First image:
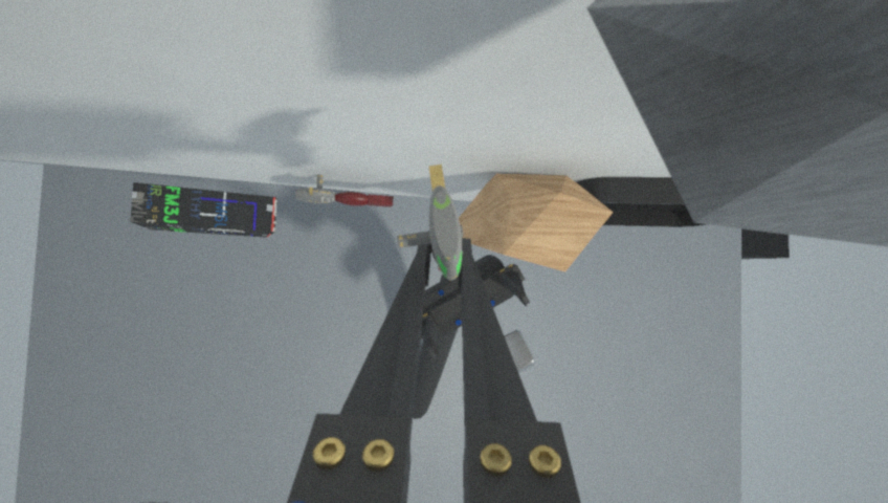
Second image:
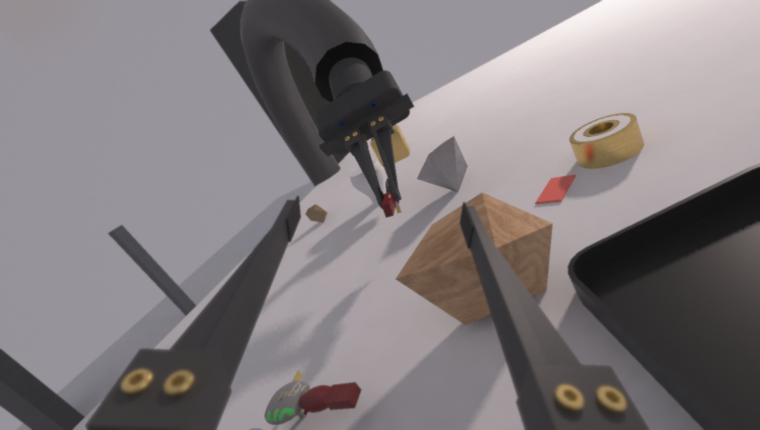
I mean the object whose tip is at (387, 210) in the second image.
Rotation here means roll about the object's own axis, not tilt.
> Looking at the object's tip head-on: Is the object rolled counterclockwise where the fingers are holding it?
no
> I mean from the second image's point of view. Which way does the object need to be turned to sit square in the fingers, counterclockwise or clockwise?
counterclockwise
